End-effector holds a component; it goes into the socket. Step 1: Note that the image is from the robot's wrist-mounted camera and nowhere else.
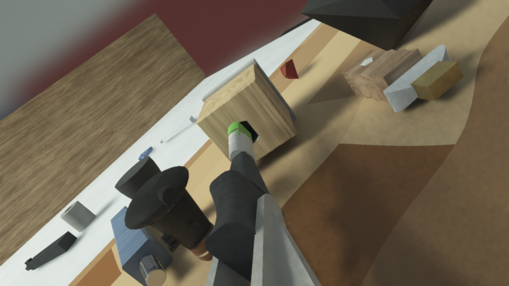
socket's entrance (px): (246, 133)
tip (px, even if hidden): (239, 131)
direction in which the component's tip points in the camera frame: [-0.09, -0.44, 0.89]
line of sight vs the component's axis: 24°
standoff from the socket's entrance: 6.7 mm
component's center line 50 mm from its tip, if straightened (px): (236, 179)
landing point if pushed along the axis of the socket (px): (239, 126)

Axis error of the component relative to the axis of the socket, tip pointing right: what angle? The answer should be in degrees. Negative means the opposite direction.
-4

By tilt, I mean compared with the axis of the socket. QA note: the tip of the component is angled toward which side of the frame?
Left

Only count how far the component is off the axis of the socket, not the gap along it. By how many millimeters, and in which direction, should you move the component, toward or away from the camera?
4.0 mm away from the camera

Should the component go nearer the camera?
No

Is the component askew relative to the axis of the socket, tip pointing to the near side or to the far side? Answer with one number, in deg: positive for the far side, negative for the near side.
-1

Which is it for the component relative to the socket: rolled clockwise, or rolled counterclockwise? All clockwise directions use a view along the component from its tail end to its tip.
counterclockwise

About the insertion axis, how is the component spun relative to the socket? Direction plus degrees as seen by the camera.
CCW 5°
